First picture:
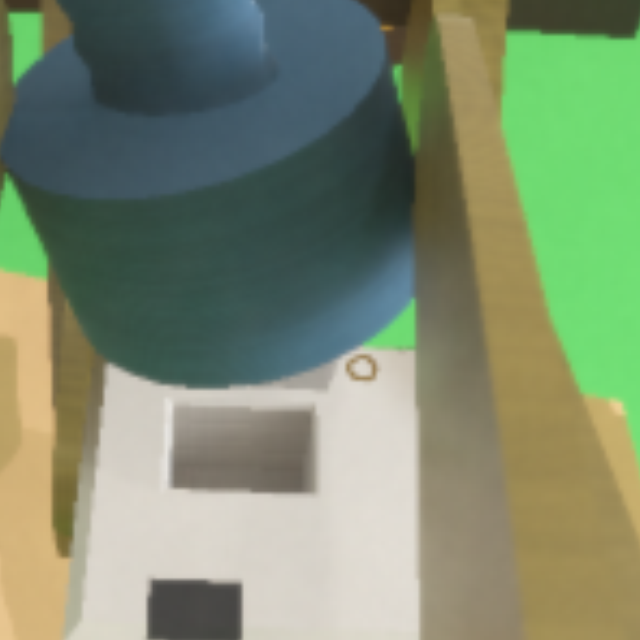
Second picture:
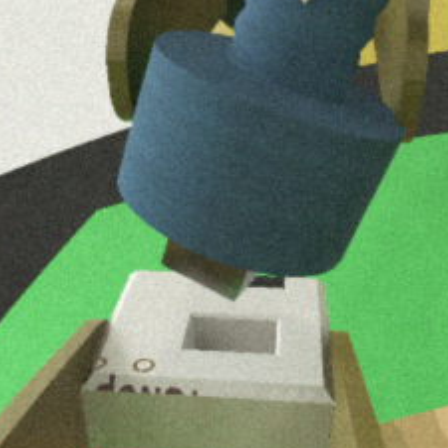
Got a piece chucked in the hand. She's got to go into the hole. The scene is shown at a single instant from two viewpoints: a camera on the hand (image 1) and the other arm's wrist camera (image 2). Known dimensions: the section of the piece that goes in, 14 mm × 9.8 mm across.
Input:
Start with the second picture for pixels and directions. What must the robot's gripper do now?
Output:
Swing the piece's tail end 17 degrees left and 7 degrees away from the camera, pivoting on its tip. Turn it 18 degrees counterclockwise, as seen from its tail end. Move the piece 4.2 mm right and 1.9 mm away from the camera. Then guide it straight in.
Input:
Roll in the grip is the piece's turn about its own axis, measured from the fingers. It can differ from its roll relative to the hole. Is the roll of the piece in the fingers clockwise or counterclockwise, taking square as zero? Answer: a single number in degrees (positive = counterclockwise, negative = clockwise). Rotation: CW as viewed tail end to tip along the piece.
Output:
-15
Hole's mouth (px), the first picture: (240, 445)
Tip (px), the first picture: (282, 354)
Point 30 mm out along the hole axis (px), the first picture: (249, 259)
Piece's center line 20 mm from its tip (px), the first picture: (230, 211)
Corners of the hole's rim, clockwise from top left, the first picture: (172, 401), (311, 406), (312, 490), (166, 485)
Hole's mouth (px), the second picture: (232, 332)
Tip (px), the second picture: (209, 271)
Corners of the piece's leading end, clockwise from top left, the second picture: (162, 265), (187, 244), (254, 278), (233, 302)
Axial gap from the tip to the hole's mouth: 13.3 mm
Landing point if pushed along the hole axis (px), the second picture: (209, 337)
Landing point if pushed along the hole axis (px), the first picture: (276, 430)
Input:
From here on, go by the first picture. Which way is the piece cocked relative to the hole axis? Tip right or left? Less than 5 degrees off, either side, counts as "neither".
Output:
Right
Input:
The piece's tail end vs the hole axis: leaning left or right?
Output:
Left
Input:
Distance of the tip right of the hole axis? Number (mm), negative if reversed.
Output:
3.9
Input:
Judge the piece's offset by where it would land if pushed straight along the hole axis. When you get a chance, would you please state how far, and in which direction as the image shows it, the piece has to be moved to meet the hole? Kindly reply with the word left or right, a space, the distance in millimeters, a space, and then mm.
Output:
left 3.9 mm
